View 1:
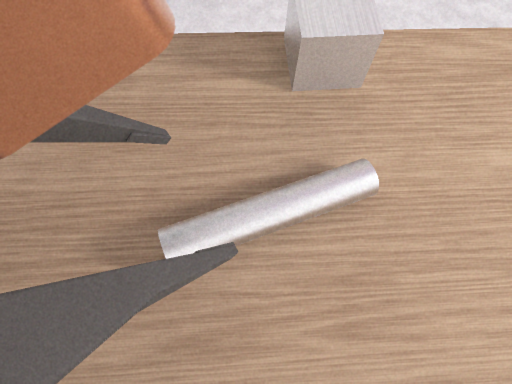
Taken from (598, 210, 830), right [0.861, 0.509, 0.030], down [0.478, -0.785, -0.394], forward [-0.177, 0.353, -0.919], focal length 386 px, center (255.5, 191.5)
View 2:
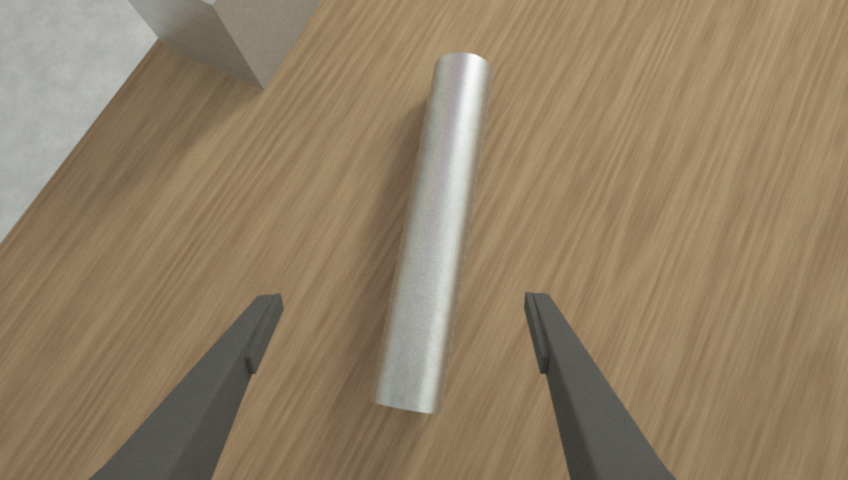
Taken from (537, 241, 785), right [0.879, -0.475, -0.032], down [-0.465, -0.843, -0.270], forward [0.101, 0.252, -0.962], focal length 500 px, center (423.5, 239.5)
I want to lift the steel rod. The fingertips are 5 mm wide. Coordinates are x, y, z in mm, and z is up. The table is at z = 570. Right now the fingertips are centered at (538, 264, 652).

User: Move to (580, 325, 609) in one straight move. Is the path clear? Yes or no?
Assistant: Yes

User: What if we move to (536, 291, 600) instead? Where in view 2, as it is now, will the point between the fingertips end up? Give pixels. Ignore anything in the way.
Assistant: (373, 261)

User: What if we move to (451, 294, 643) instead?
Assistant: (85, 358)

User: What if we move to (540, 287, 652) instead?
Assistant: (370, 225)

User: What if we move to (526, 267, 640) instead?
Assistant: (363, 319)
